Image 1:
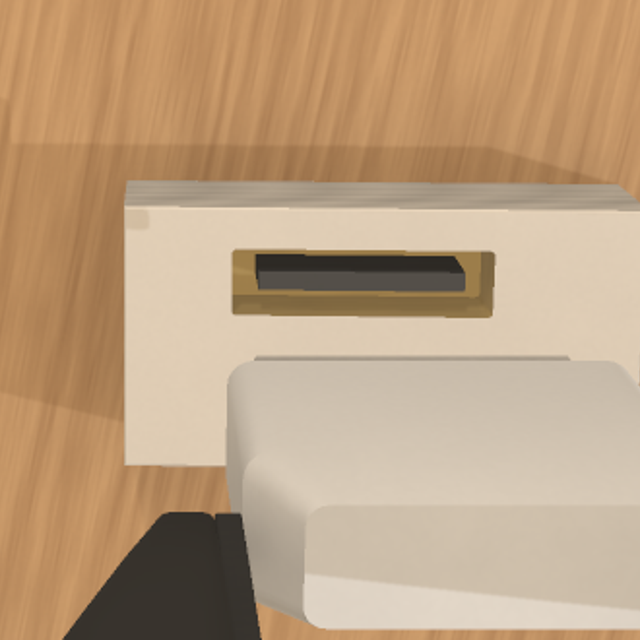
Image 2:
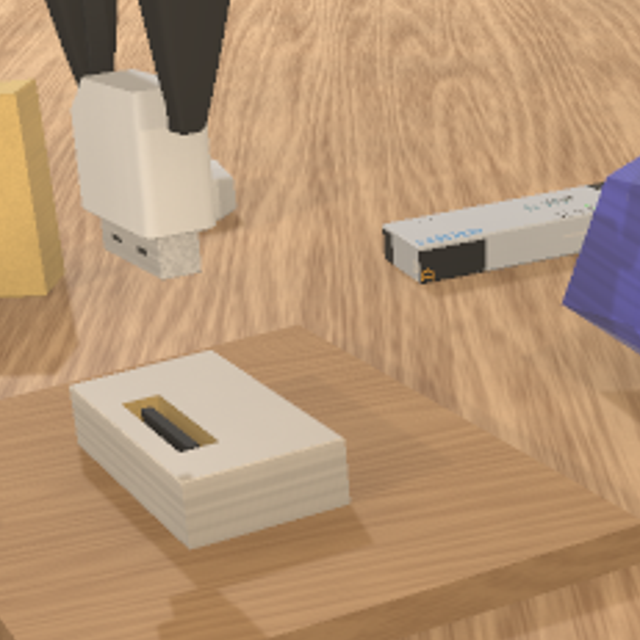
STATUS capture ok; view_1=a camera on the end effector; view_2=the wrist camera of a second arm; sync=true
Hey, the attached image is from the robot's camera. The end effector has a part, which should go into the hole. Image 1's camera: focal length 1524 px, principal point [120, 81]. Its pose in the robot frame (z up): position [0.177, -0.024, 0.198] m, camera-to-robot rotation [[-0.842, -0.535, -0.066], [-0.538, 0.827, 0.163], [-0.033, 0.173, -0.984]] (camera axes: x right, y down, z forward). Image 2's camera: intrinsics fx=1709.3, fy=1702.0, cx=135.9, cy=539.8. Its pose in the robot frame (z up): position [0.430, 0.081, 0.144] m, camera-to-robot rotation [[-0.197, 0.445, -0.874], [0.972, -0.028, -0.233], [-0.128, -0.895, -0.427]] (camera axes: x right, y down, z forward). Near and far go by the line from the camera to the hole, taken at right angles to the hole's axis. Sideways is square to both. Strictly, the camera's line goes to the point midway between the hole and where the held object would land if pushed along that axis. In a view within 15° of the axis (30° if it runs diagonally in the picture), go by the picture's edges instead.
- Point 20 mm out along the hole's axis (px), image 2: [156, 325]
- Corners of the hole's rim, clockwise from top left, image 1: [232, 248], [495, 251], [492, 318], [231, 315]
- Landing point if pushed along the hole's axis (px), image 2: [171, 420]
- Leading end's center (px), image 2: [151, 260]
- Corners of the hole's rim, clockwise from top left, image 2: [121, 404], [158, 394], [220, 441], [179, 452]
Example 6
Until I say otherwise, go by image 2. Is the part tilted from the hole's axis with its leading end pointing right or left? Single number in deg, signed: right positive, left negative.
-1
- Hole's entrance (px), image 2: [168, 422]
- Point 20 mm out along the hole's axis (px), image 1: [385, 340]
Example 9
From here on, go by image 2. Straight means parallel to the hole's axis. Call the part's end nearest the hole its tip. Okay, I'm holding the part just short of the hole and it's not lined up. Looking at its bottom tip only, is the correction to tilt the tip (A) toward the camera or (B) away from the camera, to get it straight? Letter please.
B
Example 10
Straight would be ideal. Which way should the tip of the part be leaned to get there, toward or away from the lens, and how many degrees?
Away from the lens, 2°
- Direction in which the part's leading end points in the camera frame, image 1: [0.00, -0.21, 0.98]
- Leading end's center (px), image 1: [409, 392]
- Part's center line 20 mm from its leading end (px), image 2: [140, 153]
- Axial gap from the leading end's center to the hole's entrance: 32 mm
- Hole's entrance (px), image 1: [362, 283]
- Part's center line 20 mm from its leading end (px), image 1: [453, 487]
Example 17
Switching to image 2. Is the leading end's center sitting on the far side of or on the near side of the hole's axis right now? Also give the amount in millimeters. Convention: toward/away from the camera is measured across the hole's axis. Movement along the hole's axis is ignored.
1 mm to the far side
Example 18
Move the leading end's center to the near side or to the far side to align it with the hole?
Near side
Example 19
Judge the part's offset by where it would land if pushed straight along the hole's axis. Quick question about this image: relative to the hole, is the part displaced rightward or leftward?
It's displaced rightward.
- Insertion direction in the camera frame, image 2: [0.13, 0.90, 0.43]
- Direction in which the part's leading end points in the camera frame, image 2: [0.10, 0.92, 0.39]
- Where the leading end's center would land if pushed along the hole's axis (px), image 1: [368, 291]
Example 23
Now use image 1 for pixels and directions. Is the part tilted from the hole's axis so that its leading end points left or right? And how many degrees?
1° left
